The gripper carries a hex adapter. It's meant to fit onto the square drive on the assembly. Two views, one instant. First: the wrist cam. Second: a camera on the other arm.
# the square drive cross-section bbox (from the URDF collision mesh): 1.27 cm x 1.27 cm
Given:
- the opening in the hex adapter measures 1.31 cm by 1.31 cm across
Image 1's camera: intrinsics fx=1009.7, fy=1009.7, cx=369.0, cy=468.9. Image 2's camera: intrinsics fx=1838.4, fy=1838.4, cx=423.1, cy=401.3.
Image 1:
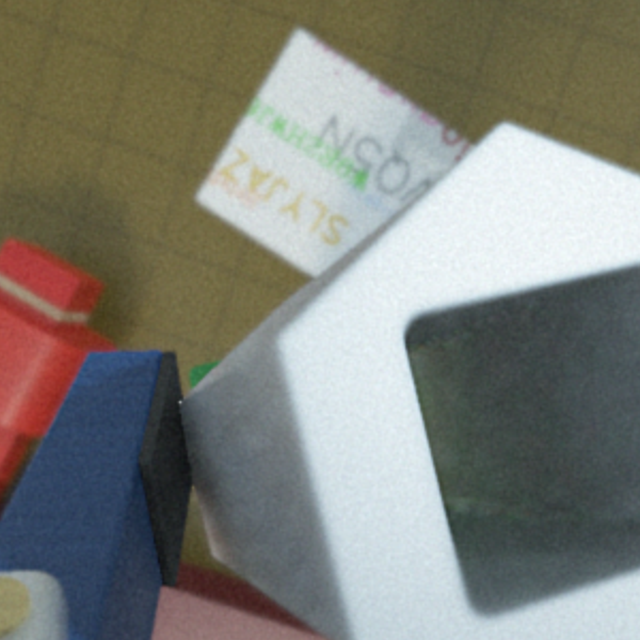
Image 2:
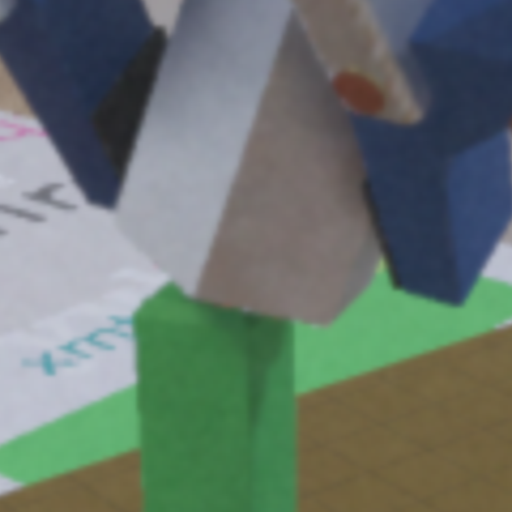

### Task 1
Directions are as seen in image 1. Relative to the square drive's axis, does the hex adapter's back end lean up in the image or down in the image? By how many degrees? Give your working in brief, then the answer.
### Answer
Leading end at (317, 449)
30 mm back along its center line: (430, 442)
If it were straight, that would be at (270, 505)
The difference has a component of 59.9 px up in the image
At about 16.67 px/mm, that's 59.9 / 16.67 = 3.6 mm
Its back end leans asin(3.6 / 30) = 7° that way, so its leading end points down in the image
=> Up, 7°
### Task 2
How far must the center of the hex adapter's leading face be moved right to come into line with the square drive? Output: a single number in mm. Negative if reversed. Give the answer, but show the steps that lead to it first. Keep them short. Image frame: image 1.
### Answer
Leading end at (317, 449), square drive at (265, 419)
Gap along the axis ≈ 4.8 mm
Pushed straight on, it lands at (322, 443)
Its miss has a component of 57.3 px right
Scale that way ≈ 10.69 px/mm
Offset = 57.3 / 10.69 = 5.4 mm
=> -5.4
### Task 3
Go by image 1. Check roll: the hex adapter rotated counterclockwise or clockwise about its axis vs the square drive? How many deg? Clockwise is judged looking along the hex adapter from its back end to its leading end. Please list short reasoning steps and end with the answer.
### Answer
Across its leading end, its midline runs from (283, 313) to (351, 582)
Matched to the square drive, that would run from (284, 313) to (350, 582)
So it's rolled about 0°
=> 0°
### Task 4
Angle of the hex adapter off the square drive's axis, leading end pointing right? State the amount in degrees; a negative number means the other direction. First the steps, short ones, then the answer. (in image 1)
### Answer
Leading end at (317, 449)
30 mm back along its center line: (430, 442)
If it were straight, that would be at (270, 505)
The difference has a component of 158.1 px right
At about 16.8 px/mm, that's 158.1 / 16.8 = 9.4 mm
Its back end leans asin(9.4 / 30) = 18° that way, so its leading end points left
=> -18
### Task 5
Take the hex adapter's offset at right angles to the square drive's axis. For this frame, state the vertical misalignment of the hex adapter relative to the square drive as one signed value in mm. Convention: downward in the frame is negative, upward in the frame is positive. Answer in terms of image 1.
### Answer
-2.2 mm
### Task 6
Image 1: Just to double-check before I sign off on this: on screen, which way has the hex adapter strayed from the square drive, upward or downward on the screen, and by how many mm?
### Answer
Downward, 2.2 mm
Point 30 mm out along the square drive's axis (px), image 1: (196, 457)
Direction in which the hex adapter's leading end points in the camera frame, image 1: [-0.27, -0.01, 0.96]
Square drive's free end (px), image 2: (213, 286)
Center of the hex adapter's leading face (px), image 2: (244, 257)
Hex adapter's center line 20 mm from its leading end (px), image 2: (310, 68)
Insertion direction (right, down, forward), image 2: [-0.02, 0.91, 0.42]
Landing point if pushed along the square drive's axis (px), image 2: (245, 304)
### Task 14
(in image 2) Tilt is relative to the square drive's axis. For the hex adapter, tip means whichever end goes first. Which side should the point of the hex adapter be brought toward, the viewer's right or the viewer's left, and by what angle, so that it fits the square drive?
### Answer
The viewer's right, 19°
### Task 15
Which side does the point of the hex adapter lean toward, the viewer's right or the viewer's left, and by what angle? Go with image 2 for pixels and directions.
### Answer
The viewer's left, 19°
